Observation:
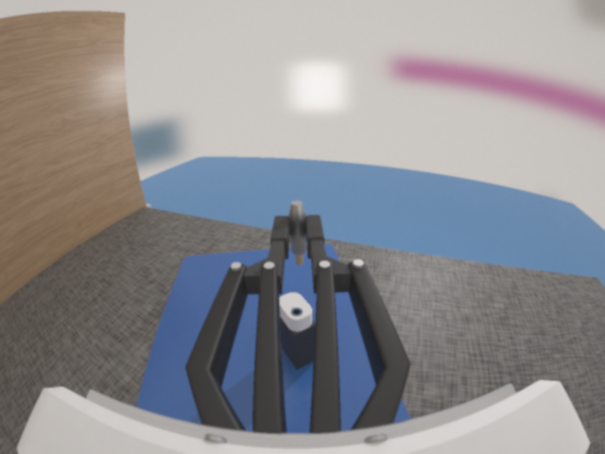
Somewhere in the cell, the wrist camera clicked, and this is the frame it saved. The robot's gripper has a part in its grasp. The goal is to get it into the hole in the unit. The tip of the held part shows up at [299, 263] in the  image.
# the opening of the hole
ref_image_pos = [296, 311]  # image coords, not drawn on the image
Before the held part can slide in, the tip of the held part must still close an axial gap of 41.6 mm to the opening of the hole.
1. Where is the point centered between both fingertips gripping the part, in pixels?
[297, 225]
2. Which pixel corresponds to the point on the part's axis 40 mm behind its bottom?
[297, 210]
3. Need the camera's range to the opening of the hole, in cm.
19.4 cm
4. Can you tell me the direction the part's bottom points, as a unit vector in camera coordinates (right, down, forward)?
[0.03, 0.88, 0.46]
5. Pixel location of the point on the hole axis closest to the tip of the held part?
[294, 270]
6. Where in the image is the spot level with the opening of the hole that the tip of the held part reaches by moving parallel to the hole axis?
[300, 304]
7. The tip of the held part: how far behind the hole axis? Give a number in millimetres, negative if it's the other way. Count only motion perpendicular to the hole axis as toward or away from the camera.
8
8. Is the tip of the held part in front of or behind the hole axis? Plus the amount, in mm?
behind, 8 mm
